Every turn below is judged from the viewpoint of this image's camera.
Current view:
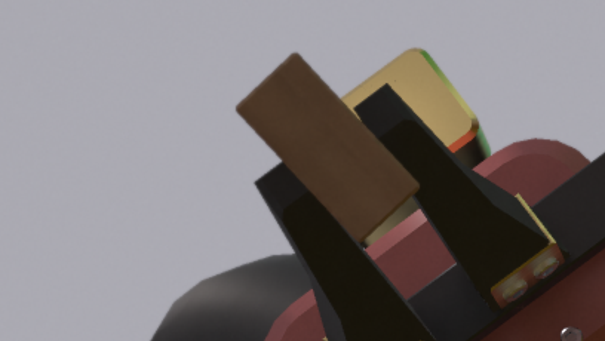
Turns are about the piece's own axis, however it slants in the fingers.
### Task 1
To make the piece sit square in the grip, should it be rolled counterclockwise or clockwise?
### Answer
clockwise

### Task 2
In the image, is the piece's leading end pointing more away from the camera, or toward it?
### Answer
toward
